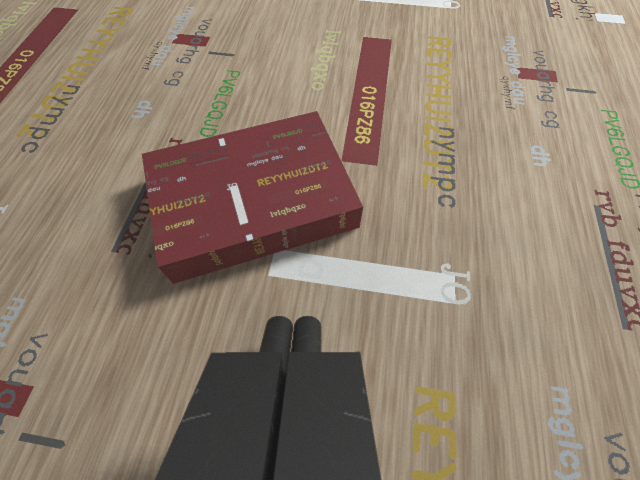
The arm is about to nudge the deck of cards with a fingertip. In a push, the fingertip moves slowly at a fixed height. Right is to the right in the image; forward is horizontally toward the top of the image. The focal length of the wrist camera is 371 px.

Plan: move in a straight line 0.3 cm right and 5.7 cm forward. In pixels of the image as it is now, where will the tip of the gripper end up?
(303, 198)

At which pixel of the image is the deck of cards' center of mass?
(250, 190)

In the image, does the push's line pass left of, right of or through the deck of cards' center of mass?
Right of it

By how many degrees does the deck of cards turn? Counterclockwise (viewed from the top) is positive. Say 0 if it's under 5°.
20

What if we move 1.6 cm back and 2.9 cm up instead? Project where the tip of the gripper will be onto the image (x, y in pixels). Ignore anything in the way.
(285, 354)

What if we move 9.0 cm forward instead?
(300, 144)

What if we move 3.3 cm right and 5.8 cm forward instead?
(371, 197)

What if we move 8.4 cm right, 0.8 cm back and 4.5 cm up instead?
(609, 304)

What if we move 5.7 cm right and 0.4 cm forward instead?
(446, 315)
